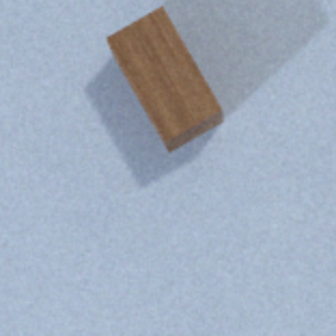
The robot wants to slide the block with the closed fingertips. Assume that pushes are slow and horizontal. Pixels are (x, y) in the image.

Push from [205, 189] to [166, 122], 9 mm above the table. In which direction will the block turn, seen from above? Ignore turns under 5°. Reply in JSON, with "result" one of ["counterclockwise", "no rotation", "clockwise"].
{"result": "clockwise"}
